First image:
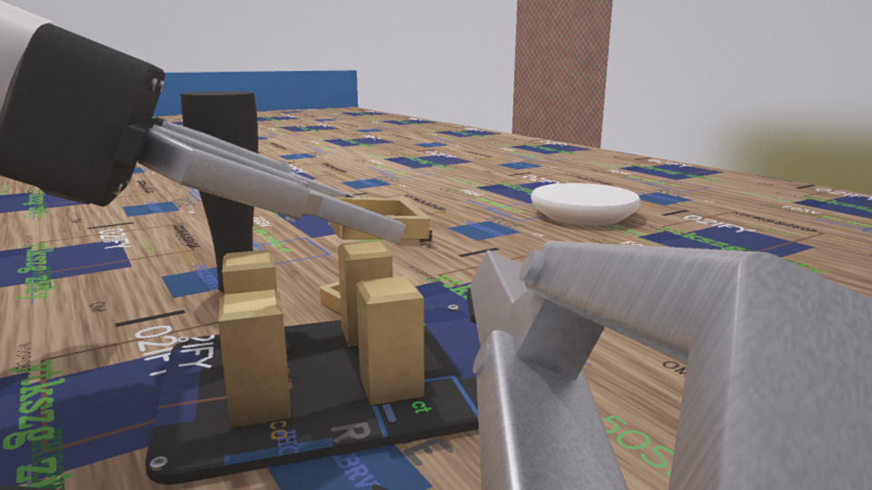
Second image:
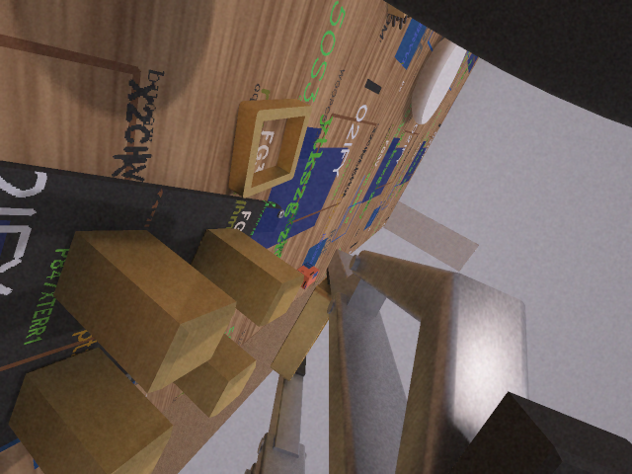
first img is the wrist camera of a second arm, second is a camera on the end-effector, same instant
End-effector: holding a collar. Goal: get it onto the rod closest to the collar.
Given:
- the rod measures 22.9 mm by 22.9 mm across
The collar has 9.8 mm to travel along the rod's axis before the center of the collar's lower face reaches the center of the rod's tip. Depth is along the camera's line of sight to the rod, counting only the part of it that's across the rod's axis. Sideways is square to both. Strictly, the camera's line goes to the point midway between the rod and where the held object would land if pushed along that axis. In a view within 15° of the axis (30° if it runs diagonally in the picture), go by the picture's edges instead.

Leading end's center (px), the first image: (374, 227)
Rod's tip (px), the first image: (364, 247)
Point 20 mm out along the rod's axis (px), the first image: (362, 207)
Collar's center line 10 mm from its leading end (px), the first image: (376, 207)
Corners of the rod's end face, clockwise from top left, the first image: (342, 243), (379, 240), (387, 251), (348, 254)
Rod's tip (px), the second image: (286, 301)
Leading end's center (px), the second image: (307, 311)
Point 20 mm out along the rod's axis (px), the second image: (321, 328)
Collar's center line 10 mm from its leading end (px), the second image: (325, 323)
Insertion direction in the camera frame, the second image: [-0.81, -0.52, 0.29]
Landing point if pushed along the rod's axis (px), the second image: (291, 298)
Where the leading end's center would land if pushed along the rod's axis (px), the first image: (375, 246)

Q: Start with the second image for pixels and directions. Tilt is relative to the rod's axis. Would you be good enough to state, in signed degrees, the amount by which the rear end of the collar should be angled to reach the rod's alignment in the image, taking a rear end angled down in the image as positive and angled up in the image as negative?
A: +2°

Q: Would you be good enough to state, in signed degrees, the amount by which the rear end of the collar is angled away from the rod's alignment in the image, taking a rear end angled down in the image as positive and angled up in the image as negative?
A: -2°

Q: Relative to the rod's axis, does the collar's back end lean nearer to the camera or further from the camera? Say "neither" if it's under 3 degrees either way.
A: Further

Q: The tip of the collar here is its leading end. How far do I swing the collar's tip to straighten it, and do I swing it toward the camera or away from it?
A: 5°, away from the camera

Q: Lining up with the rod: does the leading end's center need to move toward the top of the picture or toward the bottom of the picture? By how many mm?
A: Down, 2 mm

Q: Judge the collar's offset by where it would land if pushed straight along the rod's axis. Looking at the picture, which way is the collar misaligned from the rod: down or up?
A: Up

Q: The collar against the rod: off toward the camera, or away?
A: away

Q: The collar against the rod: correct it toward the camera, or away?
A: toward the camera

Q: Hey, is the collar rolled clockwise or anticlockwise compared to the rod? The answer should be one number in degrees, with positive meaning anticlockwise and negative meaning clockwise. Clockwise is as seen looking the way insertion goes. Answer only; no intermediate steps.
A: 2

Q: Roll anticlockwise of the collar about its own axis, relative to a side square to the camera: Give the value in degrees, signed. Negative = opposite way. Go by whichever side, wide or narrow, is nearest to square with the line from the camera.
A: 27

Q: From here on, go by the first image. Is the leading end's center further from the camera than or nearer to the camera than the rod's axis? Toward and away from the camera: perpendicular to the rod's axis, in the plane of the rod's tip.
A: Further

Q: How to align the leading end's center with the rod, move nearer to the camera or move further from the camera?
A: Nearer
